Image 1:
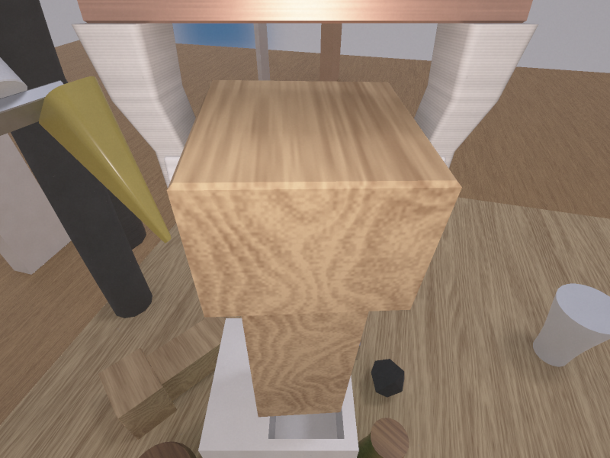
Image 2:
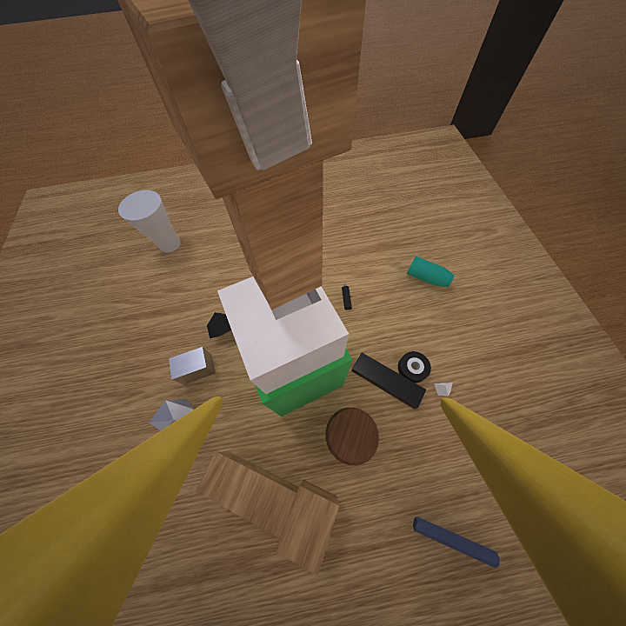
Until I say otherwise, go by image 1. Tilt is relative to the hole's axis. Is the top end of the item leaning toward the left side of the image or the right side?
Right side
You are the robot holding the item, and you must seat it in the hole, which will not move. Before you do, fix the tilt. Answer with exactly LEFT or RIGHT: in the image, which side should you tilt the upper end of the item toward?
LEFT
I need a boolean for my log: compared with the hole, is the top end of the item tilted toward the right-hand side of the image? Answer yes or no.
yes
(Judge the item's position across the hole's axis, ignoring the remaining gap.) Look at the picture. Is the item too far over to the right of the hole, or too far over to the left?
left
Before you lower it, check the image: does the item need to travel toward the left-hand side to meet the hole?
No
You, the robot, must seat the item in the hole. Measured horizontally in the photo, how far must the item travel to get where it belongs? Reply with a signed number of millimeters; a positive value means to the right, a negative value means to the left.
+5 mm
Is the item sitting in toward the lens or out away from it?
out
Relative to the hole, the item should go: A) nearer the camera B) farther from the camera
A
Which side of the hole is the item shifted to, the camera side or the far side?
The far side, 2 mm.
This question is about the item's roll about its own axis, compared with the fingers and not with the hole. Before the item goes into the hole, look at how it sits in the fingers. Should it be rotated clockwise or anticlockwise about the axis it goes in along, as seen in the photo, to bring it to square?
It should be rotated clockwise.
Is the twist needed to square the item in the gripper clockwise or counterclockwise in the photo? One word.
clockwise
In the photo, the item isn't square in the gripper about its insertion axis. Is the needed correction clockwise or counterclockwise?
Clockwise
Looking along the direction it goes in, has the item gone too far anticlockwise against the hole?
Yes
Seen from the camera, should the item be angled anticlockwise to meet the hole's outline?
No
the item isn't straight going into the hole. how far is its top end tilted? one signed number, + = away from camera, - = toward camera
-2°
